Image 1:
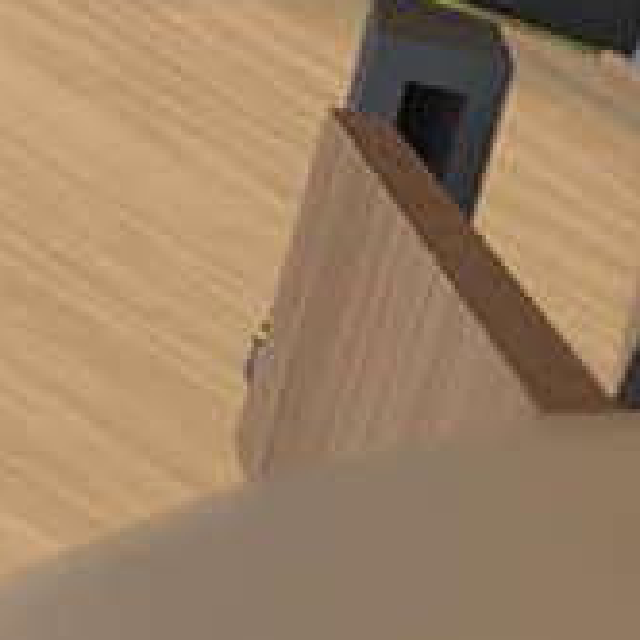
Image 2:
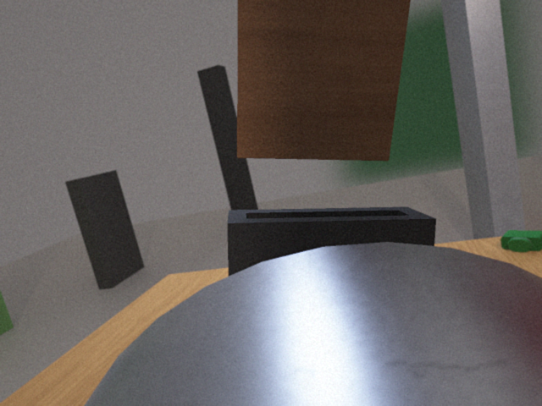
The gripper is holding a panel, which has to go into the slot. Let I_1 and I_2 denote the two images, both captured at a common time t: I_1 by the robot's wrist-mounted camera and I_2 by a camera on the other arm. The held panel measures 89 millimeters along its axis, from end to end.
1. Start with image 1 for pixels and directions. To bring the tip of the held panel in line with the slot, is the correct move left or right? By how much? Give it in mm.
right, 8 mm
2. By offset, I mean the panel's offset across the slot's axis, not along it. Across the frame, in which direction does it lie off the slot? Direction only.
left
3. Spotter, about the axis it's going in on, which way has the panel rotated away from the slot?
Clockwise
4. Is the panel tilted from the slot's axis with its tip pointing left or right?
left
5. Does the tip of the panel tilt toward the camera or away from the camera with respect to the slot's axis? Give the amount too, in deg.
toward, 1°
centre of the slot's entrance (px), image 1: (393, 249)
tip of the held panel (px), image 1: (309, 282)
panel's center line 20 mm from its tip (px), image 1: (341, 353)
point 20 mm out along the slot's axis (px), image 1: (395, 308)
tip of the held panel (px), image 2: (311, 156)
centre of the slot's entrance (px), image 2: (326, 214)
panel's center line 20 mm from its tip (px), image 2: (317, 68)
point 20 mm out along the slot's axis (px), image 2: (328, 123)
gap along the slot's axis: 12 mm
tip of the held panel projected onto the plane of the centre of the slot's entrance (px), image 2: (311, 207)
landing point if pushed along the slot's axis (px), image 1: (313, 247)
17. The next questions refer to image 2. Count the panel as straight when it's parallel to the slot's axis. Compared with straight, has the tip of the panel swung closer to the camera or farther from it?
farther
